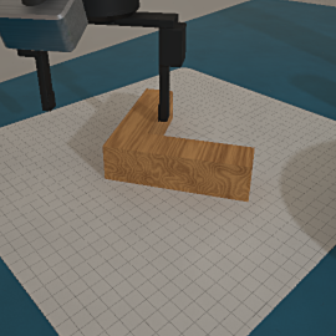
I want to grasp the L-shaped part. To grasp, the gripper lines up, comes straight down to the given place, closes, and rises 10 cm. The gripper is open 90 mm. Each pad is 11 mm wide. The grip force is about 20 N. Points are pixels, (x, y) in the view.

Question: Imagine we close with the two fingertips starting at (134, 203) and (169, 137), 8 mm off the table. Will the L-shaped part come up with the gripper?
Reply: Yes
